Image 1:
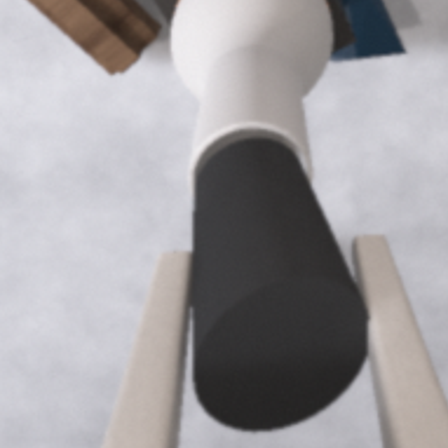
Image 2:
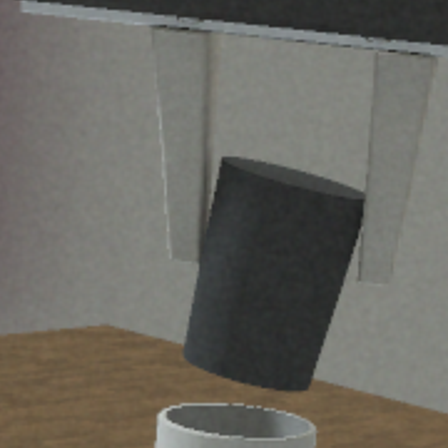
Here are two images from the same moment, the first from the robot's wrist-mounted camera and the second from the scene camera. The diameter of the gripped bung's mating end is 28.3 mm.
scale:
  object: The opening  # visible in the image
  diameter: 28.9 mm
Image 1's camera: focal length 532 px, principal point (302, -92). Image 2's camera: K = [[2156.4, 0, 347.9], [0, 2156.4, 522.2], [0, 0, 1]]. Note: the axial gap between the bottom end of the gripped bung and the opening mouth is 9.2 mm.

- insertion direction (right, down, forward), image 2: [-0.10, 0.96, 0.26]
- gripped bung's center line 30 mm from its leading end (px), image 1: (274, 303)
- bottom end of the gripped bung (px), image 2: (246, 370)
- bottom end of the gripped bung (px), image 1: (250, 187)
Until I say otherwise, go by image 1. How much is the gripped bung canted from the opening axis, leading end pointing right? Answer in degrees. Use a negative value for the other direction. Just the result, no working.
-9
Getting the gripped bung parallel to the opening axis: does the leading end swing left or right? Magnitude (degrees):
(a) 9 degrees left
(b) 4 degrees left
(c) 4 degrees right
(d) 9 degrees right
d
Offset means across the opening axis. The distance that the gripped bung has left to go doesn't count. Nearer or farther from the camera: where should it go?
farther
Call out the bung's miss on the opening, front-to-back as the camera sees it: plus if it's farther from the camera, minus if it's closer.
-5.1 mm
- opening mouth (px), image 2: (237, 420)
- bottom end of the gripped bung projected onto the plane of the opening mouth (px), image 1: (250, 160)
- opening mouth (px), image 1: (251, 178)
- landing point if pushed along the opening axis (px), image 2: (242, 415)
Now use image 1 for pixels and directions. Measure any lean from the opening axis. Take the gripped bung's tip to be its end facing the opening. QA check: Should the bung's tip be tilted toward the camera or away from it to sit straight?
The tip should be tilted 2° toward the camera.
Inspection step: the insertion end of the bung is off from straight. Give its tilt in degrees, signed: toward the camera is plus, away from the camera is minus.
-2°
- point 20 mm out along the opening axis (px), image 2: (246, 321)
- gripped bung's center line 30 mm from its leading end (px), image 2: (284, 224)
